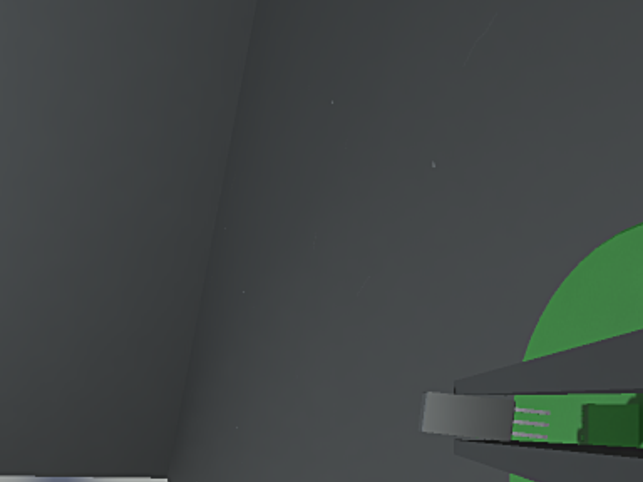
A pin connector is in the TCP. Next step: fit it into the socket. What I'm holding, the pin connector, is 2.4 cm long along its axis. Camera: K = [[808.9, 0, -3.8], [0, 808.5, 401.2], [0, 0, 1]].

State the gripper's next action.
Tilt the pin connector's back end 6.5 degrees down in the image and 8.1 degrees toward the camera, pivoting on its tip. Then guide it straight in.

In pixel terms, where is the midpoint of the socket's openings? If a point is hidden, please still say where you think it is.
[582, 425]

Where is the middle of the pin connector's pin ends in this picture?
[547, 425]

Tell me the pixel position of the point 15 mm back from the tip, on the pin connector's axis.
[468, 416]

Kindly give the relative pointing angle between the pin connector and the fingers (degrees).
103.1

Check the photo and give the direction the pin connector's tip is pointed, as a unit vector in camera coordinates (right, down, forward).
[0.97, 0.11, -0.23]

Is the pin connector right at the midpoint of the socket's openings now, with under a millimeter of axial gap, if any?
No

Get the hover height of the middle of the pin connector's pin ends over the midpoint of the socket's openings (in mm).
6.7

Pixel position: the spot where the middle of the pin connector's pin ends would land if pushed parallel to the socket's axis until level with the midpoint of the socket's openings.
[582, 425]

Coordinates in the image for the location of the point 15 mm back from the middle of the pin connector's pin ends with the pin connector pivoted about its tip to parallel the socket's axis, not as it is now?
[472, 424]
